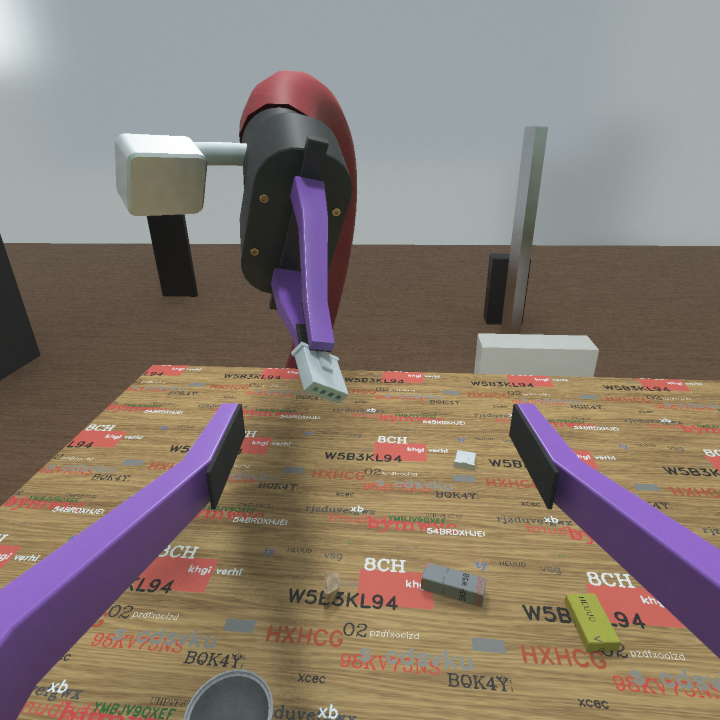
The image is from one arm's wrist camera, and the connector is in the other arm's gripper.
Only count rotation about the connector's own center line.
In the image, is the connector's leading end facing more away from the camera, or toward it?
toward

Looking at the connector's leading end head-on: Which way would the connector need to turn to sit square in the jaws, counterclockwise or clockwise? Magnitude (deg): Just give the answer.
26° counterclockwise
